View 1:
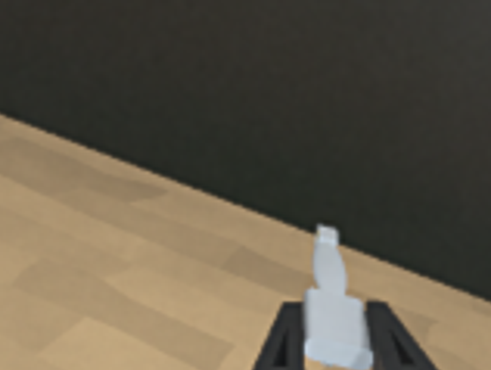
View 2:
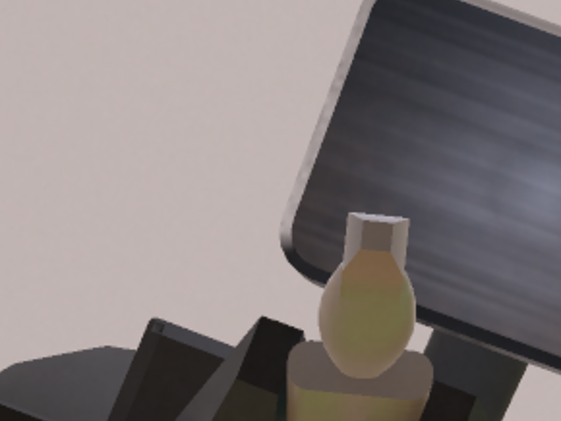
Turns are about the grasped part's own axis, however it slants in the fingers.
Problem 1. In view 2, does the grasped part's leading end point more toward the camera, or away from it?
Toward

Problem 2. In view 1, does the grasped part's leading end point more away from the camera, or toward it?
Away

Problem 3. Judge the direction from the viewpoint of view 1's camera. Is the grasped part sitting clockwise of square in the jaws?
Yes

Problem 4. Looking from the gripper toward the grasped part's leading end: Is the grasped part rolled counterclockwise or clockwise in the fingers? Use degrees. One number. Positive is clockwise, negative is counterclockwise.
15
